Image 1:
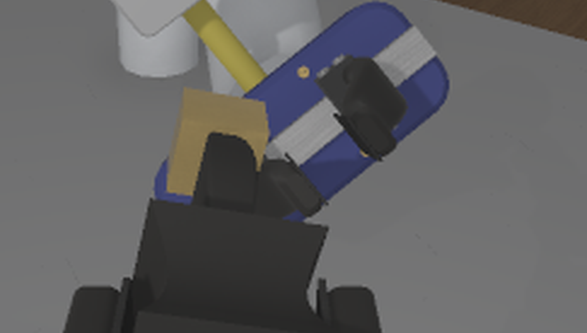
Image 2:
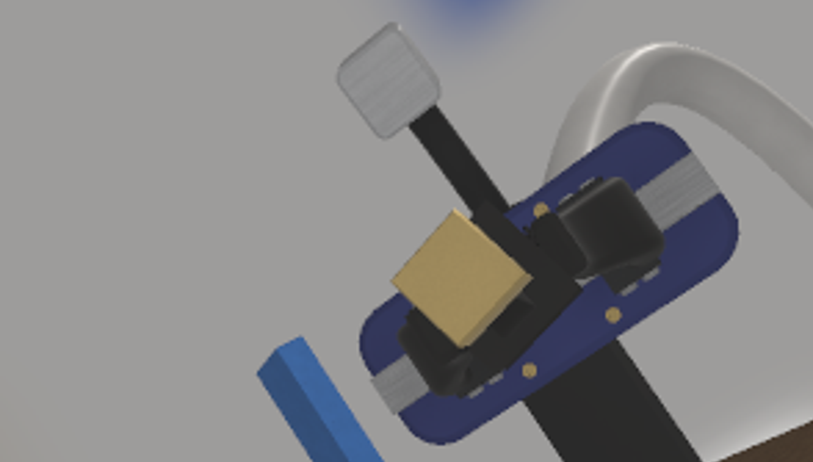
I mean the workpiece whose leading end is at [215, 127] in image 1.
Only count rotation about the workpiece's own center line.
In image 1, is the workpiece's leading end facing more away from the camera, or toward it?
Away
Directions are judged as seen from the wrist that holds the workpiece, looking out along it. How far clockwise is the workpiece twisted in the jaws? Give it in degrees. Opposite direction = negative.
12.6
